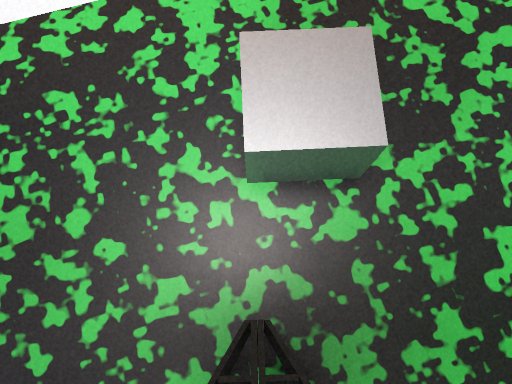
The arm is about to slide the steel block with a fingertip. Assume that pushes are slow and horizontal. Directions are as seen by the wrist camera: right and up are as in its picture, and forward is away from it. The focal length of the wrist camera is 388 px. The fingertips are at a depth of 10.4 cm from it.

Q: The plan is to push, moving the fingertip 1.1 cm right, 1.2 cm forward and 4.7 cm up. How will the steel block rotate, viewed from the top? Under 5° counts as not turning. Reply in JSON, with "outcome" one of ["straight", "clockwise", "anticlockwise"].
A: {"outcome": "straight"}
